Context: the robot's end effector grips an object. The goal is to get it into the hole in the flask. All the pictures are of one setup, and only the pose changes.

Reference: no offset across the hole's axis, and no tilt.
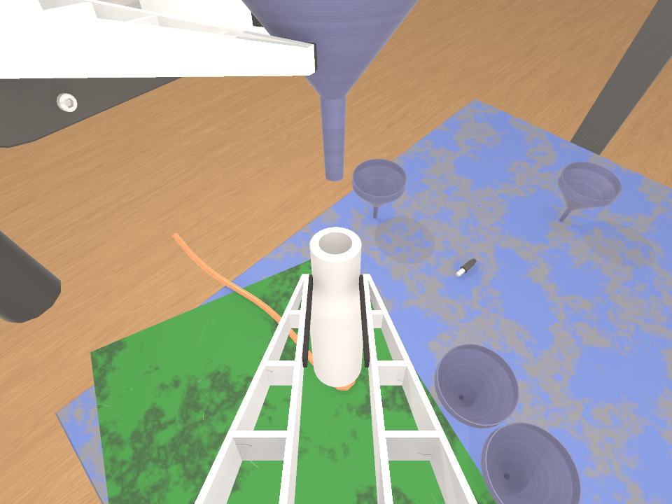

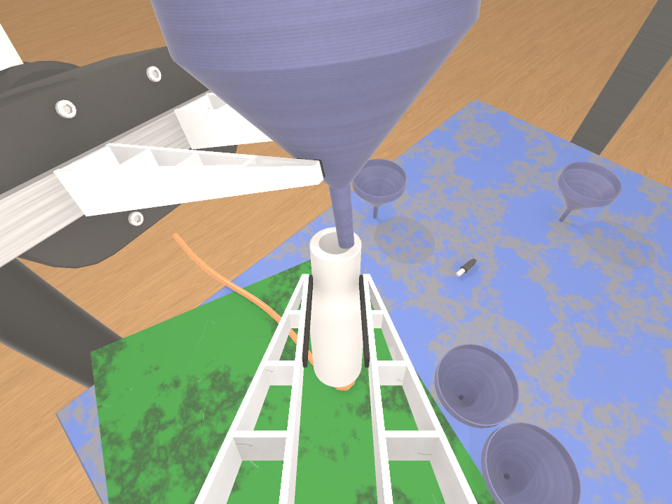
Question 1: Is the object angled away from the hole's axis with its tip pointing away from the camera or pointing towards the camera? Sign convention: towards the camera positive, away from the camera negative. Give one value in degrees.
2

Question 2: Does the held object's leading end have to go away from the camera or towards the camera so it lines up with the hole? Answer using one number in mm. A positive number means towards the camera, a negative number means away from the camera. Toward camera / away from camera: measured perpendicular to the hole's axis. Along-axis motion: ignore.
-2

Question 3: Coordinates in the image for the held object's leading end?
(346, 243)

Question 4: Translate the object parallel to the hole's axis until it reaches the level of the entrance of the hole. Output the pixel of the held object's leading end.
(346, 246)

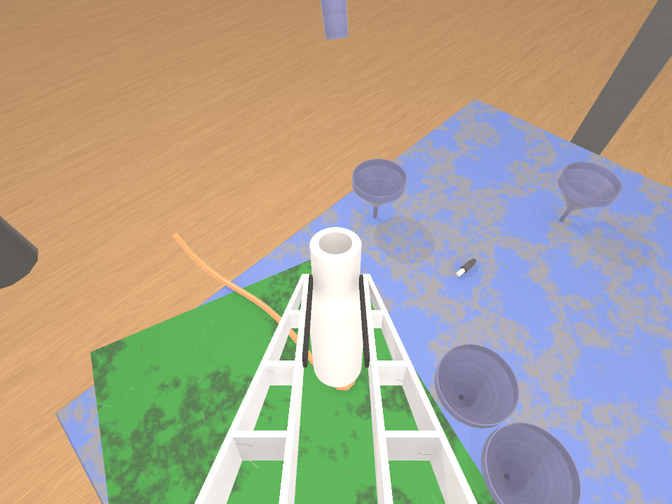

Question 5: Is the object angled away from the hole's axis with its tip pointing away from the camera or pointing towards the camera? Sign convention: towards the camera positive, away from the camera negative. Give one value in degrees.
8

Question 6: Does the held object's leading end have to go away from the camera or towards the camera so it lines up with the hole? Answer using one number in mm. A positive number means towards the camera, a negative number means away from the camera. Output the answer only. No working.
2

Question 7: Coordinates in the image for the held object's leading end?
(336, 37)

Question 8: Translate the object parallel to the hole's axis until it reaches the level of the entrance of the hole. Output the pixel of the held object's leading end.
(338, 238)

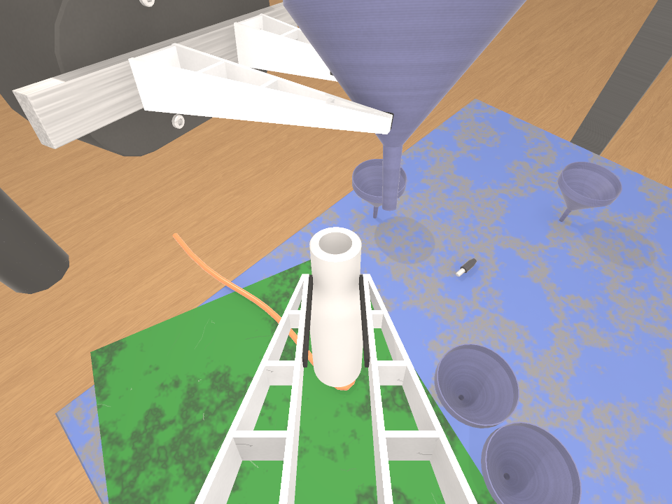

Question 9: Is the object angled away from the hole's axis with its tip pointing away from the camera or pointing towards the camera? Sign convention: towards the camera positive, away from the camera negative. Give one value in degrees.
12

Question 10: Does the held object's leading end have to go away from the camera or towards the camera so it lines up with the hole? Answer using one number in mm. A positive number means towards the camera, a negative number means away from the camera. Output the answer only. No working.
18

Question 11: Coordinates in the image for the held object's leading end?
(389, 207)

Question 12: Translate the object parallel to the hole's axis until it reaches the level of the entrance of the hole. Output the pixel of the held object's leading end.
(388, 211)
